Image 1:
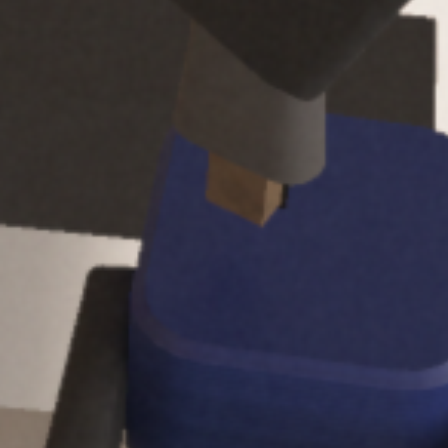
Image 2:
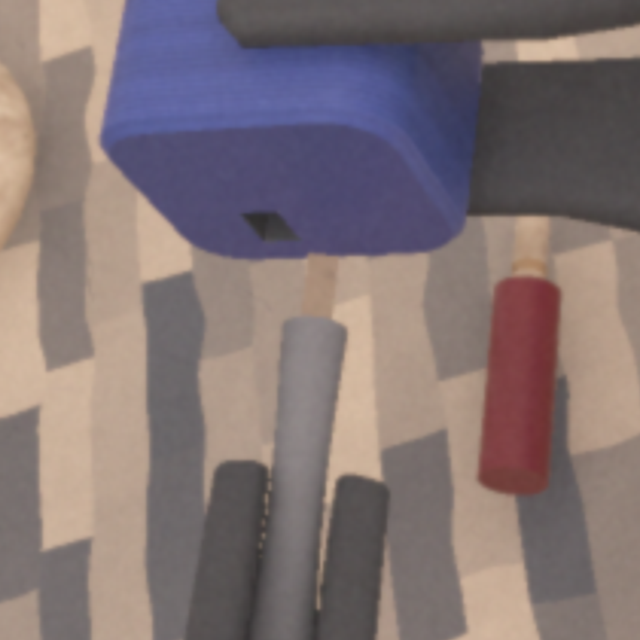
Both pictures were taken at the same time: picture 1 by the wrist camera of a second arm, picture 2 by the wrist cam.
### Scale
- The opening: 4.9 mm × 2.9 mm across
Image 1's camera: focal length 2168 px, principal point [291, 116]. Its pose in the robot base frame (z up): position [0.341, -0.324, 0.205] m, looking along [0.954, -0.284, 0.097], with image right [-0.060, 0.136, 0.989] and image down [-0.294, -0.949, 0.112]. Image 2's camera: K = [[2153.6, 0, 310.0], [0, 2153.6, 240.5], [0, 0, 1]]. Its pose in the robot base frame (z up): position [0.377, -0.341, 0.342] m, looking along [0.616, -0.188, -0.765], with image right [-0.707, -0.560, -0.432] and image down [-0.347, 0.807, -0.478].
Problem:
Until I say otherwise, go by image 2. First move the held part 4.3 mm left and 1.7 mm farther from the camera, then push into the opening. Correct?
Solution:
No. Twist the held part 23 degrees counterclockwise, as seen from its rear end. Then make that move, and push it straight in.
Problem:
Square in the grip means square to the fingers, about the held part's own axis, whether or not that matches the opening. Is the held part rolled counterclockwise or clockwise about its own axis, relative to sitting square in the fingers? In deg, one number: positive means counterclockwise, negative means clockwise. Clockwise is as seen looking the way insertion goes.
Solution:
0
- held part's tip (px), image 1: [242, 202]
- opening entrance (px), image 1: [251, 186]
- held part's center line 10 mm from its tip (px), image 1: [252, 98]
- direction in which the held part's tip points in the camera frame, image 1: [-0.08, 0.68, 0.73]
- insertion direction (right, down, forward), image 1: [-0.08, 0.70, 0.71]
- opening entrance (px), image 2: [270, 226]
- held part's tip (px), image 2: [322, 266]
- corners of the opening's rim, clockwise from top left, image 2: [240, 213], [276, 212], [299, 239], [264, 241]
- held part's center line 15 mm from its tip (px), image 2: [301, 453]
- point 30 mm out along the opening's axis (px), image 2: [213, 606]
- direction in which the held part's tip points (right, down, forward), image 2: [0.10, -0.90, 0.42]
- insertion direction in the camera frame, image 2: [0.13, -0.90, 0.41]
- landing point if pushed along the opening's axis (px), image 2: [327, 225]
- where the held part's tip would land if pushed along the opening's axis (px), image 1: [239, 236]
